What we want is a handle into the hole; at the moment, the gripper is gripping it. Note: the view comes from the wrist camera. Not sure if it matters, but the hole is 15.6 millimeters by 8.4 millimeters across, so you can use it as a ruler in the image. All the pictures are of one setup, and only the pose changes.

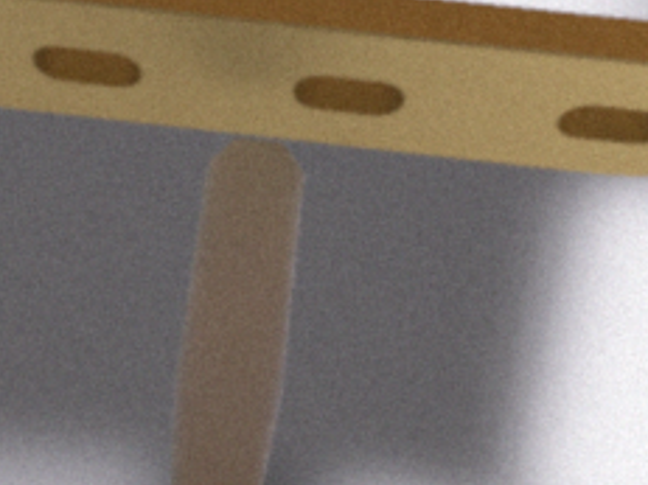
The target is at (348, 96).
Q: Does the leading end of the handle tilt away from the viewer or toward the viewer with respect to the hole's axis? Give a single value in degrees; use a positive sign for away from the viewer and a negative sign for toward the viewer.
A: 6

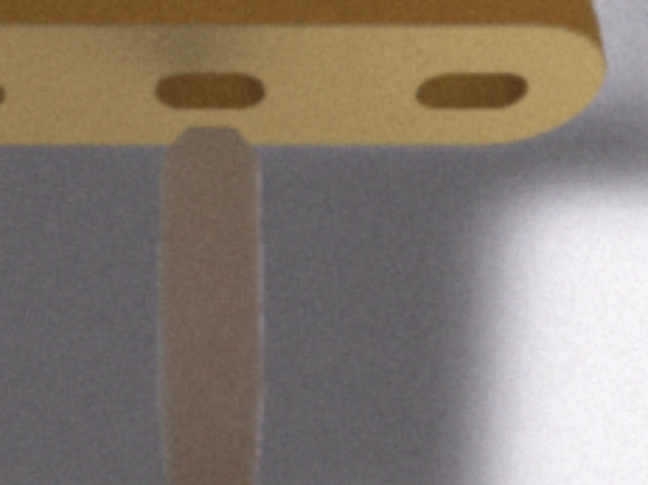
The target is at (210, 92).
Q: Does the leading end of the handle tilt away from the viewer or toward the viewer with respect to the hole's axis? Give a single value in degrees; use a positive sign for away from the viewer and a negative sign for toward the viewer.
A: 0

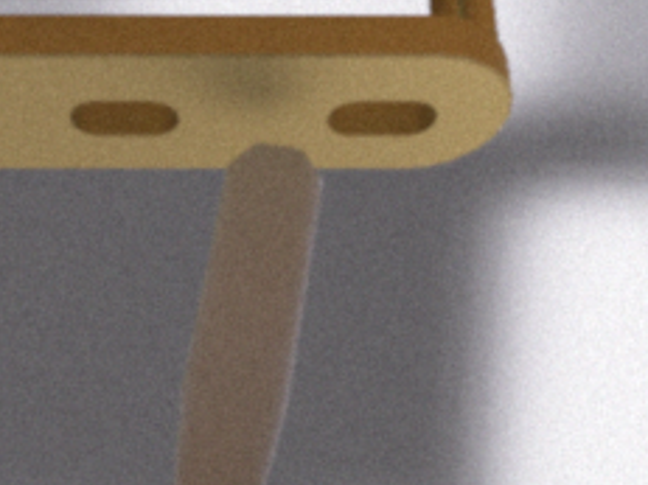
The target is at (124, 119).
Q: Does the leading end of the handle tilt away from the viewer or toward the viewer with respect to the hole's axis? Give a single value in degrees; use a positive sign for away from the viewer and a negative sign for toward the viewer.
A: 4

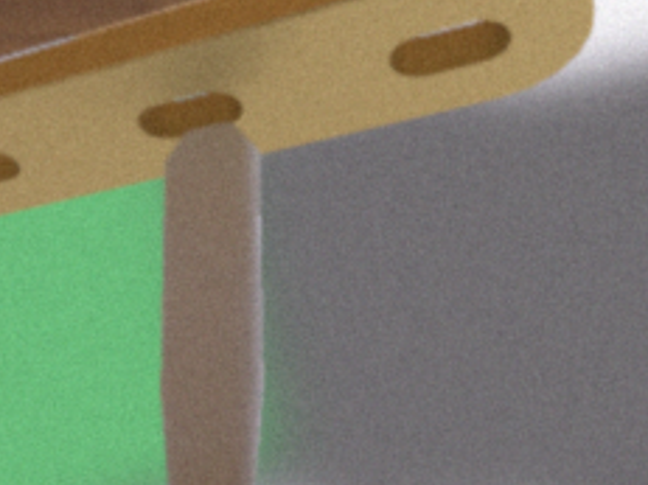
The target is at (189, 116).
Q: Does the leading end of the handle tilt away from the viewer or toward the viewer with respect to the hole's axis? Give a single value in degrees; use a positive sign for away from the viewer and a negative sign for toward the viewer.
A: 0

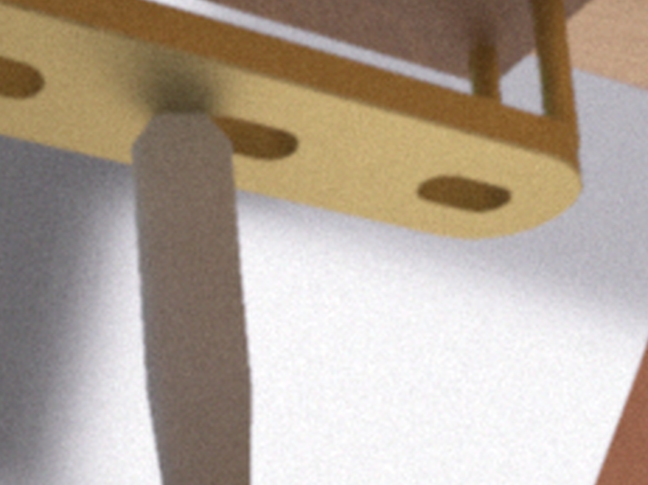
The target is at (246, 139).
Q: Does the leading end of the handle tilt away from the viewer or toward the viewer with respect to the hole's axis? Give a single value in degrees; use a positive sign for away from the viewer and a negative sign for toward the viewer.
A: -3

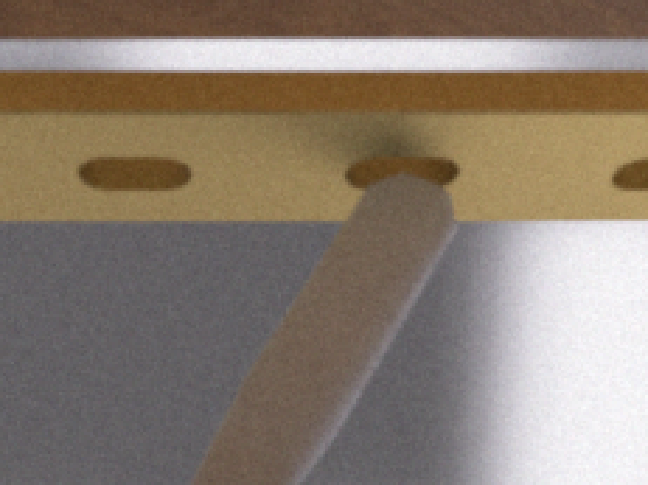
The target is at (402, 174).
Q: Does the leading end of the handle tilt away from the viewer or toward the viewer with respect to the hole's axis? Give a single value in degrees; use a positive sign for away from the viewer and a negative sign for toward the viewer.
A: 9

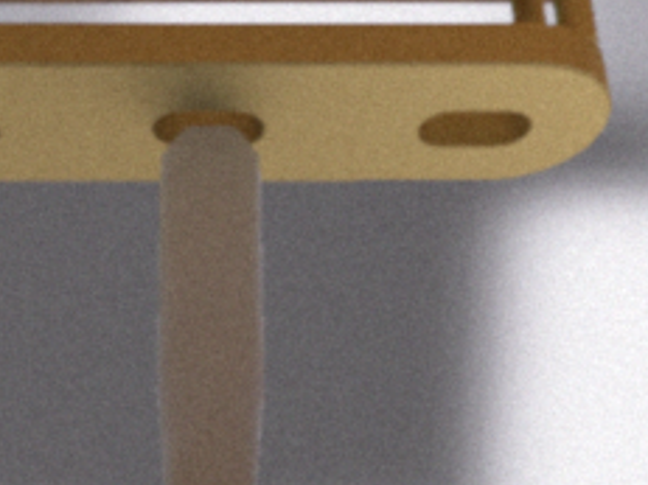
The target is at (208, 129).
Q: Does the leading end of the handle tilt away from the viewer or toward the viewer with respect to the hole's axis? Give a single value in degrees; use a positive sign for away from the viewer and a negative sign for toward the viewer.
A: 0

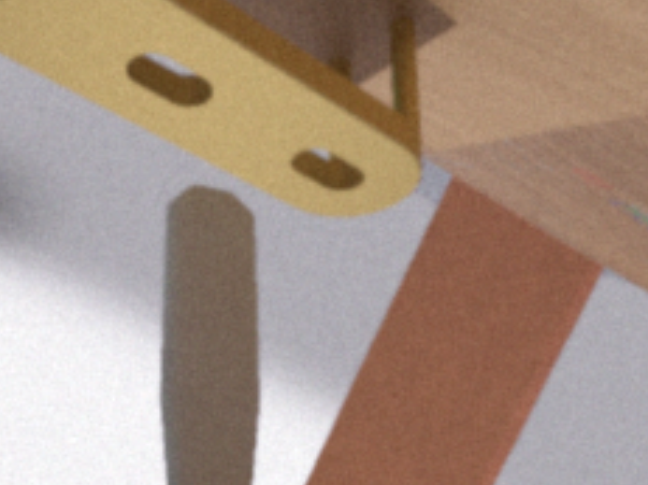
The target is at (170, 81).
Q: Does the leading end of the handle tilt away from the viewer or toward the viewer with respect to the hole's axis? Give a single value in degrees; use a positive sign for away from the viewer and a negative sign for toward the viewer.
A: 14
